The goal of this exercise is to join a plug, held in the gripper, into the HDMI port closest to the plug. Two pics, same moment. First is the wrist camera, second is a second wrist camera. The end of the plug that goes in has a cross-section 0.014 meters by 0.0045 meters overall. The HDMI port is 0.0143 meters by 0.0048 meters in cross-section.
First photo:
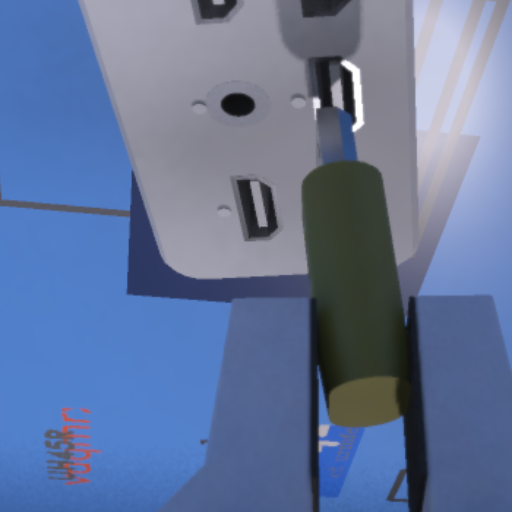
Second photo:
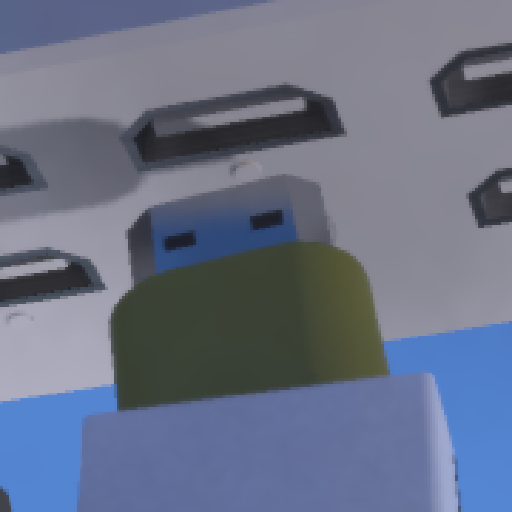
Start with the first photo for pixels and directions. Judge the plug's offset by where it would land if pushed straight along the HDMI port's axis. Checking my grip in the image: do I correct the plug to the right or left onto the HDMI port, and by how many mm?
Right, 0.6 mm

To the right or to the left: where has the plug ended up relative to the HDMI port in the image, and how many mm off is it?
To the left, 0.6 mm

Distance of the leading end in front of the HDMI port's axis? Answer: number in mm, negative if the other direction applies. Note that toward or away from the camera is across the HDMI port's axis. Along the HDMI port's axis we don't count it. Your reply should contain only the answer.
+0.4
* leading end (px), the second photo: [223, 209]
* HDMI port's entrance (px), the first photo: [337, 98]
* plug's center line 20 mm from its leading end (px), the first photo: [351, 273]
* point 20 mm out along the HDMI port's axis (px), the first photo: [339, 216]
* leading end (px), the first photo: [333, 136]
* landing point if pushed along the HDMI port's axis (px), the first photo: [332, 96]

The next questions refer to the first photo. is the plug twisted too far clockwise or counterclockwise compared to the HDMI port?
clockwise

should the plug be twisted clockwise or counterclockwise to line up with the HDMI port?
counterclockwise
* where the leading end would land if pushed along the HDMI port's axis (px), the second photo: [224, 132]
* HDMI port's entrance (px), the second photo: [228, 125]
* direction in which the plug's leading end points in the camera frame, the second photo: [-0.12, -0.67, 0.73]

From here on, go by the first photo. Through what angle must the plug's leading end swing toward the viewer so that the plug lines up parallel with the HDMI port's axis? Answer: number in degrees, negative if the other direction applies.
-9

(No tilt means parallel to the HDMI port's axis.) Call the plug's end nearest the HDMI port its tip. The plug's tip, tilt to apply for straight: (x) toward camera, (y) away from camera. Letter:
y
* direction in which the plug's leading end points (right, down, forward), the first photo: [-0.11, -0.83, 0.55]
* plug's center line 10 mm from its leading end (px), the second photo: [240, 313]

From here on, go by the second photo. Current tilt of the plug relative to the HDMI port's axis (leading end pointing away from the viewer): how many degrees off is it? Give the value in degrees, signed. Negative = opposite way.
+7

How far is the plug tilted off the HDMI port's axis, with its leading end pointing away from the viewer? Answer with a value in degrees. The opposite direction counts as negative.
+7

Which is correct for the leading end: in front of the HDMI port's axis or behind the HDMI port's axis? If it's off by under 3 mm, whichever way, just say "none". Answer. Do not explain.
none

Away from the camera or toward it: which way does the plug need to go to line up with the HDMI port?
toward
